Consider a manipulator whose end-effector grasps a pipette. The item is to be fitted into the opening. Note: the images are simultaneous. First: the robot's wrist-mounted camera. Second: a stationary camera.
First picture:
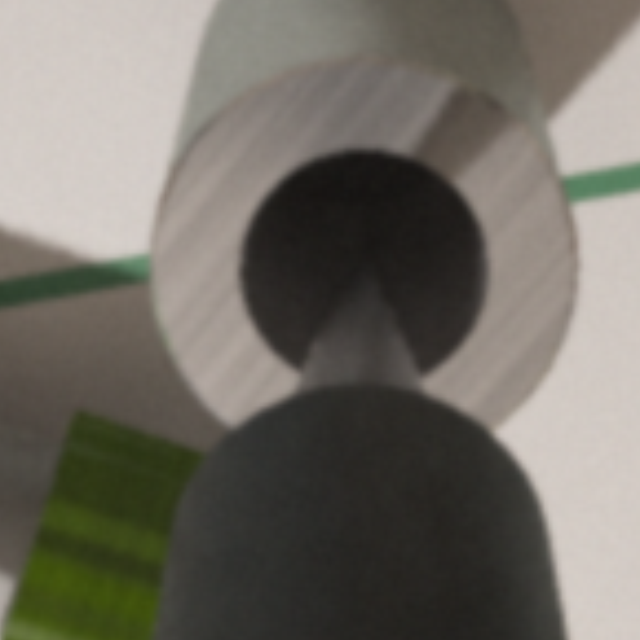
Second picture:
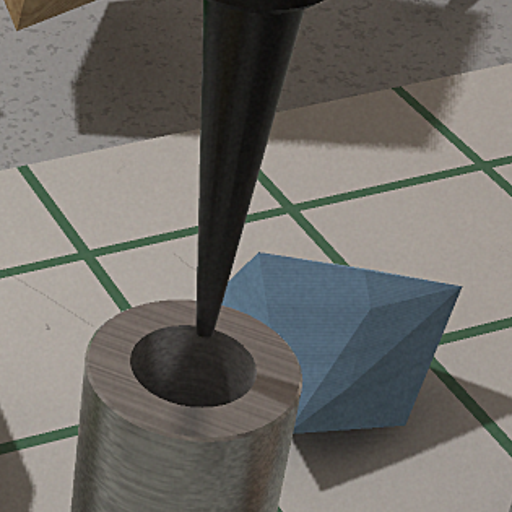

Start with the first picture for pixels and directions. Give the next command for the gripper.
It's lined up and straight, so slide it straight in.
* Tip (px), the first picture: (359, 277)
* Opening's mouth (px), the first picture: (364, 271)
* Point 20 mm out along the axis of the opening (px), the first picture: (365, 362)
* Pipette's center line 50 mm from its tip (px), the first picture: (360, 562)
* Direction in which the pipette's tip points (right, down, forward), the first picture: [-0.02, -0.38, 0.92]
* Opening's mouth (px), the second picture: (193, 365)
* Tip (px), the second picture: (204, 331)
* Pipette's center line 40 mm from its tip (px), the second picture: (246, 54)
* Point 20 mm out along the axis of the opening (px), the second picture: (211, 239)
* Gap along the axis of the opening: 5.1 mm
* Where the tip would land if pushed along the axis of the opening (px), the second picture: (200, 362)
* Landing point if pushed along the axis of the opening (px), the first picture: (359, 256)
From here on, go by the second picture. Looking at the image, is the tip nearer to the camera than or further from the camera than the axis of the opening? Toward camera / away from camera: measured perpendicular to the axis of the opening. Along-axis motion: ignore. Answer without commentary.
Further
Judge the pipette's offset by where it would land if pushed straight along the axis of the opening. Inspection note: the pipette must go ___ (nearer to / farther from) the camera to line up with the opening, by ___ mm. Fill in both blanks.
Nearer to, 0.7 mm
